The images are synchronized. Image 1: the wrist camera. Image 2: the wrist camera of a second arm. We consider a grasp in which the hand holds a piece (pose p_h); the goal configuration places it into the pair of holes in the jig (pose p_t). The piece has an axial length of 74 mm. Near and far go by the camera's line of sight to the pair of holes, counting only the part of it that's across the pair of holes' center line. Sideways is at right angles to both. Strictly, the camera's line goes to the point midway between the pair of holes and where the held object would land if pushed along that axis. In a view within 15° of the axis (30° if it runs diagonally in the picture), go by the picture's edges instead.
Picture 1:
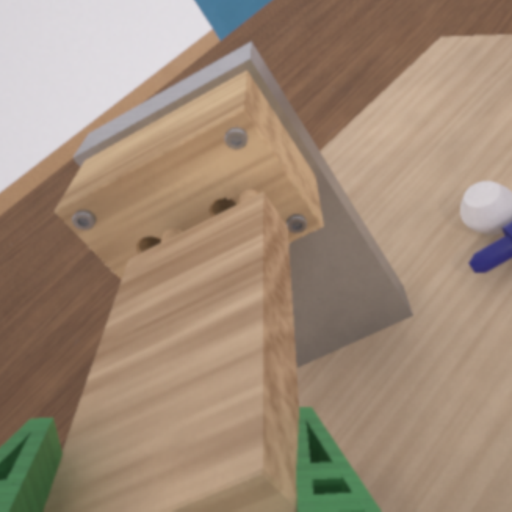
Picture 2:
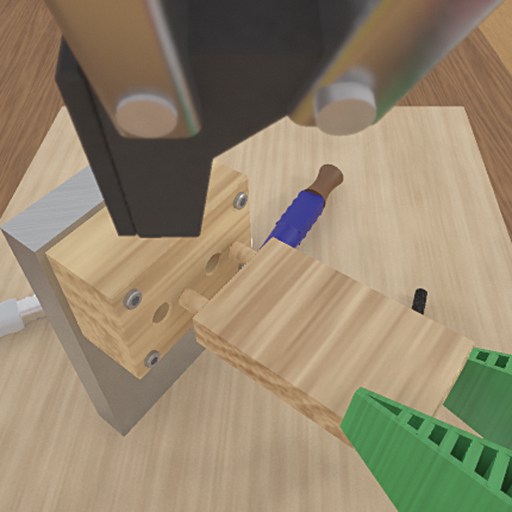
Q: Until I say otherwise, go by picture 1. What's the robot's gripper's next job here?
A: Shift the piece 6 mm to the left and 6 mm further from the camera. Then push it straight in.

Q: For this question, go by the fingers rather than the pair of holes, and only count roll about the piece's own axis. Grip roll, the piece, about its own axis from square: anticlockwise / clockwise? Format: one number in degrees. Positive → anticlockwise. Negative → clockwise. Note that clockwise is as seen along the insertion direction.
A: 31
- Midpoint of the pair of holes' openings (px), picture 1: (187, 229)
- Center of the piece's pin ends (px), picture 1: (212, 216)
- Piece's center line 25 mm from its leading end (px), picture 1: (201, 284)
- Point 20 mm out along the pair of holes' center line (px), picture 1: (176, 282)
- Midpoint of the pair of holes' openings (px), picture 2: (188, 288)
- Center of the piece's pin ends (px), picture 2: (209, 271)
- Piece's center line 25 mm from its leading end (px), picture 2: (275, 311)
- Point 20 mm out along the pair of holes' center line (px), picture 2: (241, 321)
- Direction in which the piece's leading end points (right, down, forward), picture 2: [-0.78, -0.41, 0.47]
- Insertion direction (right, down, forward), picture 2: [-0.78, -0.41, 0.47]
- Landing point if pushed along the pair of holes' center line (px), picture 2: (206, 269)
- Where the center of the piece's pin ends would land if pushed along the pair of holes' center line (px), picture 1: (212, 214)

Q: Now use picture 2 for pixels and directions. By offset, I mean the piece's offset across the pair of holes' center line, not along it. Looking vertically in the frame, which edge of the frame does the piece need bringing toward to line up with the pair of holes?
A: The bottom edge

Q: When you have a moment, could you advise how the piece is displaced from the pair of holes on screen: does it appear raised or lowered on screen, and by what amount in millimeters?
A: Raised, 8 mm

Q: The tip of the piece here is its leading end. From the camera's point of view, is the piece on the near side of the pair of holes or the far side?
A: The far side.
